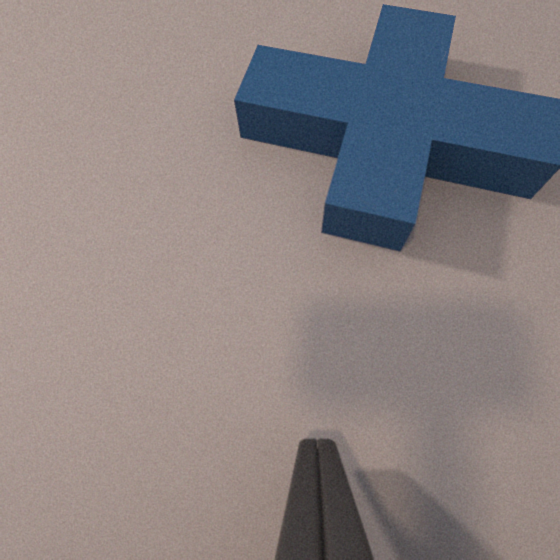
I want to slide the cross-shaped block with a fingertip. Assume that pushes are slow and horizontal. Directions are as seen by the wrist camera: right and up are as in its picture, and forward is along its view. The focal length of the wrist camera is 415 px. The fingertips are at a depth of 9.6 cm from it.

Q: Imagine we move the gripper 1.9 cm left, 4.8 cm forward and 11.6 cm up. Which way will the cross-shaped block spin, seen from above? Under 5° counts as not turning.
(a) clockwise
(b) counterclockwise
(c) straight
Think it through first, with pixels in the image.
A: The push goes from (317, 443) to (248, 55).
In the image, it goes mostly up.
The center of mass is at (391, 120).
The push's line passes left of the center of mass.
Pushing up, left of the center of mass, turns it clockwise.
Answer: a

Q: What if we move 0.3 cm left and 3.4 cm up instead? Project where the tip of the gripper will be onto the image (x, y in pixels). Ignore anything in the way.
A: (306, 298)
